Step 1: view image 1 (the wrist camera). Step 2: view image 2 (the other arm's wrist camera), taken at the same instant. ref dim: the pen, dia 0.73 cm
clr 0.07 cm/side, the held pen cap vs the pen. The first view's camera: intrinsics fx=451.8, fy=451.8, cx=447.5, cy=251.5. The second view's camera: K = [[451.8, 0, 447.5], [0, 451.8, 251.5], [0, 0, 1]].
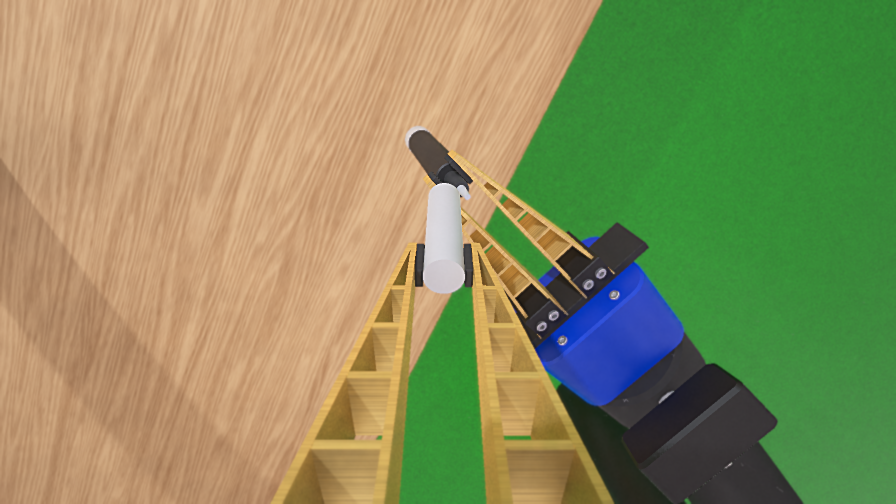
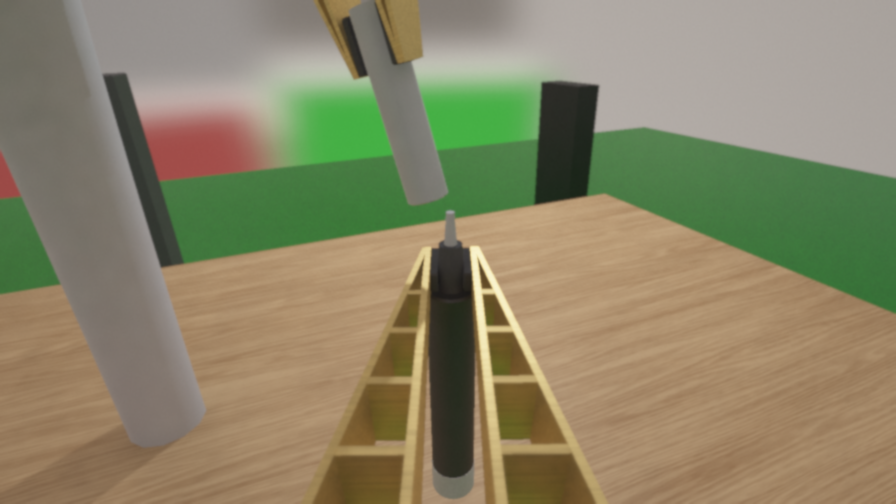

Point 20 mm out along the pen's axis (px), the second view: (449, 134)
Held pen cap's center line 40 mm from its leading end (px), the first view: (443, 258)
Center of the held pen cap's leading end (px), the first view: (444, 197)
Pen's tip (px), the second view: (450, 212)
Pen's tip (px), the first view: (467, 197)
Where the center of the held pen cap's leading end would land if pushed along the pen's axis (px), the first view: (443, 195)
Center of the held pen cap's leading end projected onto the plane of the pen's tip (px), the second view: (428, 203)

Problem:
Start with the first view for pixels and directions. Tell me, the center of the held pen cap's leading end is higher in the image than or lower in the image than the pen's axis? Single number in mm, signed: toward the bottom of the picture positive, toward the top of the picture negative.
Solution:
-1.2

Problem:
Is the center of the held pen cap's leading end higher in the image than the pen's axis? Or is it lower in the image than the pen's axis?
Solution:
Higher
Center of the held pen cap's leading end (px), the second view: (428, 198)

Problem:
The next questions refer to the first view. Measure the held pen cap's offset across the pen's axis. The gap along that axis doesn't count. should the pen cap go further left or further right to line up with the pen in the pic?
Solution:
further right
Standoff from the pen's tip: 1.6 mm
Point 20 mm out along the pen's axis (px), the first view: (484, 216)

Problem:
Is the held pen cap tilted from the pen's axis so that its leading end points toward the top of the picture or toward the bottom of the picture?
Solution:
Up

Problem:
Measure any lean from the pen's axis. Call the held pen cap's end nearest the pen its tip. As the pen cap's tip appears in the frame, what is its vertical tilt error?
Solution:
Tip tilted up

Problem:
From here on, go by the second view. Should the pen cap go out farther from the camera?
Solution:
No

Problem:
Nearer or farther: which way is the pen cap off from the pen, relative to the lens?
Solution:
Farther
